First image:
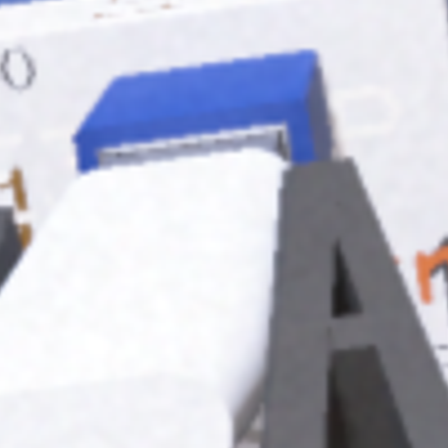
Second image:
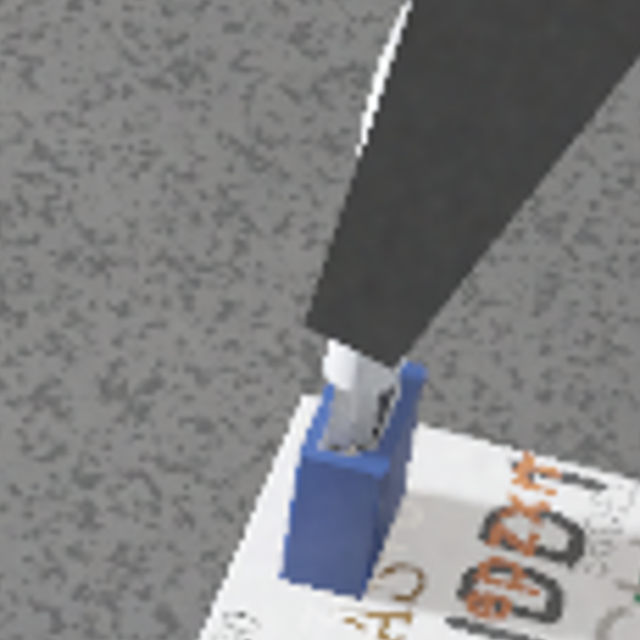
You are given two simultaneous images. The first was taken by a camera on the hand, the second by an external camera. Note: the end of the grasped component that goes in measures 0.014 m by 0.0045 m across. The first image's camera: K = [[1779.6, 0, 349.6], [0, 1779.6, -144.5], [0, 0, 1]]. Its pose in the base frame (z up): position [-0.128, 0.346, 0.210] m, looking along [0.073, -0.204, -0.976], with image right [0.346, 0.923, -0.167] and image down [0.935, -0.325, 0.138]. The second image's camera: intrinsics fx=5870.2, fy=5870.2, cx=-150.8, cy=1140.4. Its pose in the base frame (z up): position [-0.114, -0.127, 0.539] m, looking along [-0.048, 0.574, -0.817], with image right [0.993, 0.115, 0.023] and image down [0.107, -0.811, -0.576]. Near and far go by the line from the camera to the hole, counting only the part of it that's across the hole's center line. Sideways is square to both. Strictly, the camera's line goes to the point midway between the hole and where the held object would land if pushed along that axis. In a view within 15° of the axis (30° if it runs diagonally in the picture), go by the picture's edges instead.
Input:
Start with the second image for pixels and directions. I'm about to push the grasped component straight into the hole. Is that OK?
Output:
Yes. It's lined up and straight, so guide it straight in.
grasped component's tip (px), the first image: (196, 172)
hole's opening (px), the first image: (197, 172)
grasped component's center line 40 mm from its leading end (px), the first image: (109, 379)
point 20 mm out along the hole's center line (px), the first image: (161, 258)
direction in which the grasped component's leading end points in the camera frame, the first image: [0.04, -0.12, 0.99]
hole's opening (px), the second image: (363, 410)
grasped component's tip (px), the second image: (362, 409)
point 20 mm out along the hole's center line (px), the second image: (387, 262)
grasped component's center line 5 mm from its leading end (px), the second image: (368, 373)
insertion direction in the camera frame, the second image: [-0.06, 0.67, 0.74]
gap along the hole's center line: 0.2 mm
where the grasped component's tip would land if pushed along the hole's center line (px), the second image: (362, 410)
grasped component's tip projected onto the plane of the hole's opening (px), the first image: (196, 171)
